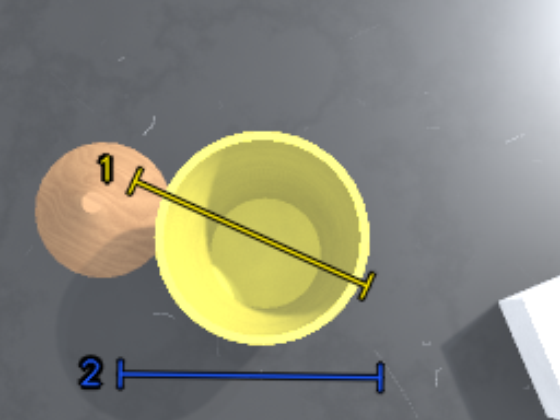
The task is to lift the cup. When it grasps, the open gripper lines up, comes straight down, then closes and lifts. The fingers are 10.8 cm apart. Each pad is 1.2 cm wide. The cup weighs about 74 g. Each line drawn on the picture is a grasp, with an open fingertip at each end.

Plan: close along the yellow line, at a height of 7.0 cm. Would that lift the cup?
Yes
